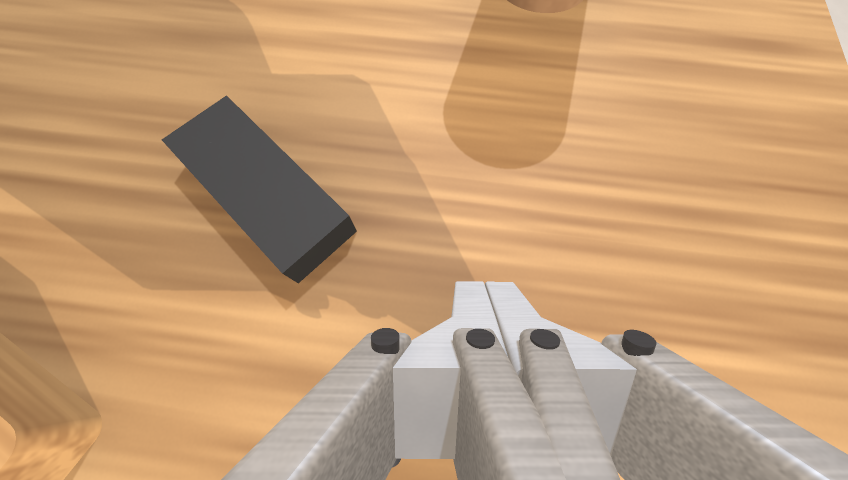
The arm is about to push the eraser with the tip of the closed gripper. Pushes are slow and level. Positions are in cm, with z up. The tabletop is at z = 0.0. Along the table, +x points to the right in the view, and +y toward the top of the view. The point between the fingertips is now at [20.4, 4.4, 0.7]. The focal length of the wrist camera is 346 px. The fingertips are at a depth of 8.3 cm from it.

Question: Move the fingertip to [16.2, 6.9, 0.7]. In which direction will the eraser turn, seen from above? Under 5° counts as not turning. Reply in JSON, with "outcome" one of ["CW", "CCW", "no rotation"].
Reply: {"outcome": "no rotation"}
